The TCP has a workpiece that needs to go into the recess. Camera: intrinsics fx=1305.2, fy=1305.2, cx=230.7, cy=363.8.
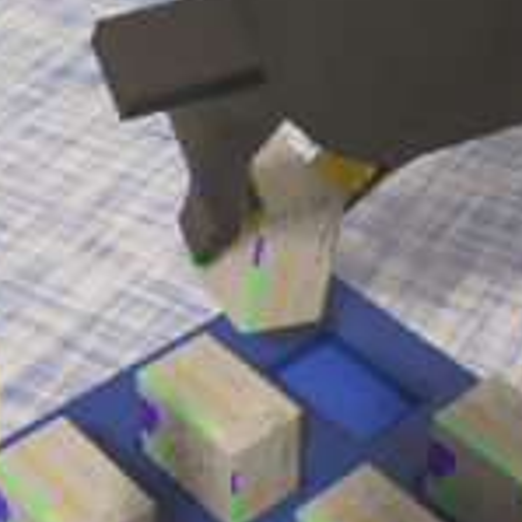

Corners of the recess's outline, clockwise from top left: (264, 359), (328, 320), (427, 393), (362, 437)
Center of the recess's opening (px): (344, 376)
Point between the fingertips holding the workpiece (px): (259, 218)
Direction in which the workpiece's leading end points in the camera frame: [-0.13, 0.78, 0.61]

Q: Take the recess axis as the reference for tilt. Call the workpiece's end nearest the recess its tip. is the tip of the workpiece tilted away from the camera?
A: no

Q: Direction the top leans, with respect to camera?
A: Away from the camera.

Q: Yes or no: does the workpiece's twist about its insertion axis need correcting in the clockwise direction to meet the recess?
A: No

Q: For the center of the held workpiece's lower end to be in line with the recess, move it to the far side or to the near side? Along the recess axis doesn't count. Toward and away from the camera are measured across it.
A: Far side
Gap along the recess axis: 24.4 mm

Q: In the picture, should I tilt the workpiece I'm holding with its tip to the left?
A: No

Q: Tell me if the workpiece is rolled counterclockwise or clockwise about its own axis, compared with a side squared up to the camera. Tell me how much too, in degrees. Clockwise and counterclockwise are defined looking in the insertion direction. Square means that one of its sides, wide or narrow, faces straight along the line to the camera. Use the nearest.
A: 32° counterclockwise
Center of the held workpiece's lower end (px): (248, 285)
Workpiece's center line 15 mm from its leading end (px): (260, 215)
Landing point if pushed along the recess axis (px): (248, 379)
